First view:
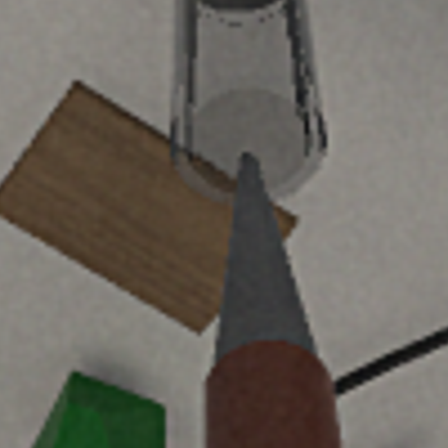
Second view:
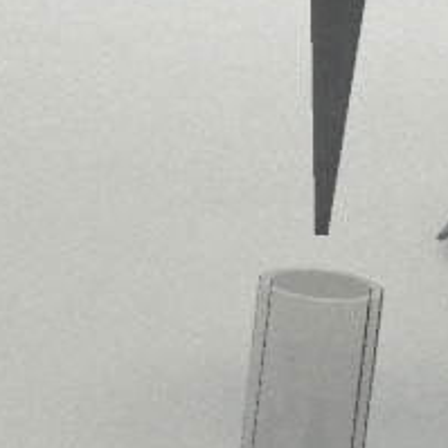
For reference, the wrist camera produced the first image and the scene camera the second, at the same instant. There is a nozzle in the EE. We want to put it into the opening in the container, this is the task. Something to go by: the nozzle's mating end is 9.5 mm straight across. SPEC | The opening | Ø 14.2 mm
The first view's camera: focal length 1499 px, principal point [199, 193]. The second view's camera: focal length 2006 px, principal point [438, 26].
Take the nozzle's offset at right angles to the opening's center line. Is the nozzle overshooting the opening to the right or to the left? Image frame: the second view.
left
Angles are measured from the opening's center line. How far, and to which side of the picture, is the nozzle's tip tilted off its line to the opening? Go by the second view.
3° to the right
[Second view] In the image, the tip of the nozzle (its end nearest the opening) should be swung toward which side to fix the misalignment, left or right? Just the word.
left
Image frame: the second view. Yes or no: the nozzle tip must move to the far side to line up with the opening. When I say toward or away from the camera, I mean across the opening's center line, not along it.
No
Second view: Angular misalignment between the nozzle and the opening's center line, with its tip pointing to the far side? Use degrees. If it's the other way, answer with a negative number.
-7
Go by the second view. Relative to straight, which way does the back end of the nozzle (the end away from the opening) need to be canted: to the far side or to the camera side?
Camera side
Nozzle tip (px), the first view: [248, 160]
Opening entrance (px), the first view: [247, 142]
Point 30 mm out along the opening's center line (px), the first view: [256, 309]
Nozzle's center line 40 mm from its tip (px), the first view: [265, 364]
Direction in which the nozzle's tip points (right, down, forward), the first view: [-0.01, -0.45, 0.89]
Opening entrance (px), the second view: [321, 284]
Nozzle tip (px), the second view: [321, 234]
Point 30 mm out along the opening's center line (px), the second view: [346, 74]
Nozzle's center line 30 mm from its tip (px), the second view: [336, 22]
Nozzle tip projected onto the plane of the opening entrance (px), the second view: [315, 280]
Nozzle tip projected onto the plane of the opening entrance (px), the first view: [247, 127]
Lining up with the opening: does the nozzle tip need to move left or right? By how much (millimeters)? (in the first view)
0.0 mm
